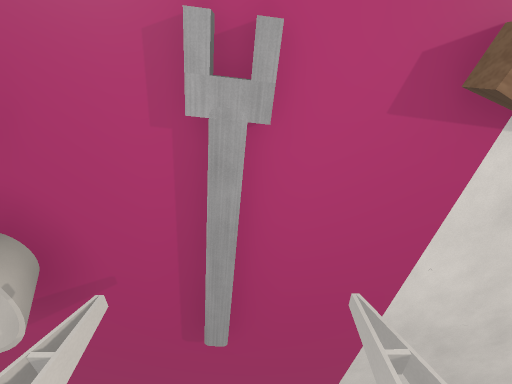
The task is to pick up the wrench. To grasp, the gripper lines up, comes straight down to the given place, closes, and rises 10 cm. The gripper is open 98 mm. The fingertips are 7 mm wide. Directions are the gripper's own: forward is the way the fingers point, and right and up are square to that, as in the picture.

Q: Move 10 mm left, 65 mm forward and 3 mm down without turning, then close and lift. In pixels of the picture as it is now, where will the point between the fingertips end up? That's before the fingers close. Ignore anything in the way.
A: (223, 217)

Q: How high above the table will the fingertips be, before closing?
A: 5 mm

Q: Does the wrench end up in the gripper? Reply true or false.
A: true
